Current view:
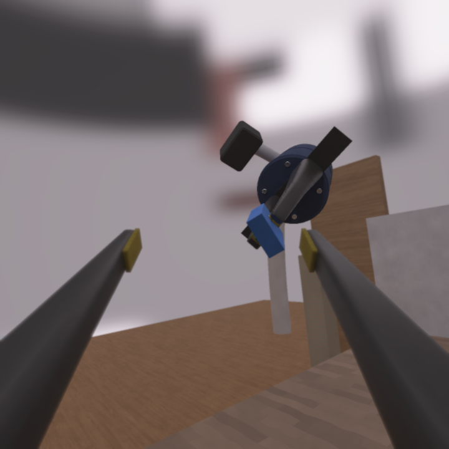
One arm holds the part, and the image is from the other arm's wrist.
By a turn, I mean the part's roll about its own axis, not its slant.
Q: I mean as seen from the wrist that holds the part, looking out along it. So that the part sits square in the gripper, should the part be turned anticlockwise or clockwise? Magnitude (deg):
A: 18.5 deg clockwise
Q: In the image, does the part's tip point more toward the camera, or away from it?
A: Toward
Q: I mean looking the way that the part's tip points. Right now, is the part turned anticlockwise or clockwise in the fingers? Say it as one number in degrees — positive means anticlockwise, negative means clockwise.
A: 18.5
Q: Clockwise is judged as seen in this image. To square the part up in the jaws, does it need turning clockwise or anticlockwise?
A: Anticlockwise
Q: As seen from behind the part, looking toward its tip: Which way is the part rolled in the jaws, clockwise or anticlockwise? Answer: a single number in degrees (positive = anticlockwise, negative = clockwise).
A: 18.5
